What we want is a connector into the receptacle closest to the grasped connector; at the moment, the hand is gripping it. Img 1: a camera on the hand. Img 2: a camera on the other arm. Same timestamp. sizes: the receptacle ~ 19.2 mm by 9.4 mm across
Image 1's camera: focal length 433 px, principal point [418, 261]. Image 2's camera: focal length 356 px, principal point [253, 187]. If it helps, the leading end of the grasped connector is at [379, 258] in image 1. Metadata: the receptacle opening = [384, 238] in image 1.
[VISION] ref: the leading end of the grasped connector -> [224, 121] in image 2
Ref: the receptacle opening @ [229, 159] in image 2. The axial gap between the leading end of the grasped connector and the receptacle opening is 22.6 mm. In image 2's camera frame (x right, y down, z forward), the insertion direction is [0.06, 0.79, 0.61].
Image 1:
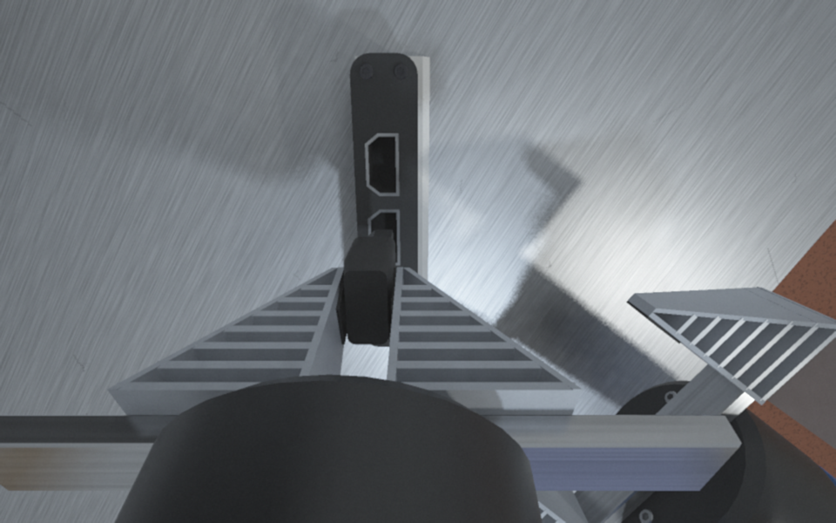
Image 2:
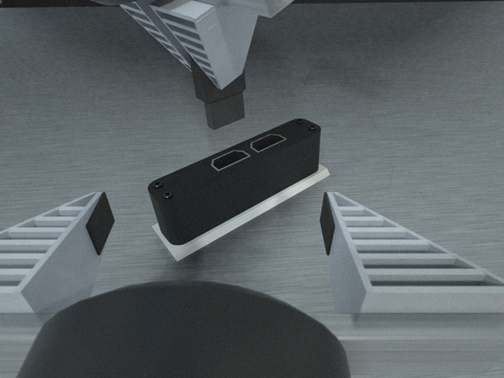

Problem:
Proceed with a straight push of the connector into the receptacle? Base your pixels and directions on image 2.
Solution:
Yes. It's lined up and straight, so slide it straight in.
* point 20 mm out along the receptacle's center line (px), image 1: [379, 255]
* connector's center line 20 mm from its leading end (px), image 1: [373, 282]
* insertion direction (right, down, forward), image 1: [0.00, -0.33, 0.94]
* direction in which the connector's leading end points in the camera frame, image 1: [0.00, -0.34, 0.94]
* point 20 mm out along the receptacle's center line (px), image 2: [224, 125]
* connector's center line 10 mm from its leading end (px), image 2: [222, 102]
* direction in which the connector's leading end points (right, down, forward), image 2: [0.06, 0.79, 0.61]
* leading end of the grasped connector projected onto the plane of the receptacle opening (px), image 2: [229, 159]
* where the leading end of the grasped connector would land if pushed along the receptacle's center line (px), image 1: [384, 237]
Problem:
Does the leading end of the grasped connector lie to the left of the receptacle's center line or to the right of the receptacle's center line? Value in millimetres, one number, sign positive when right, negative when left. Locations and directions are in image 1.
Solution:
0.1
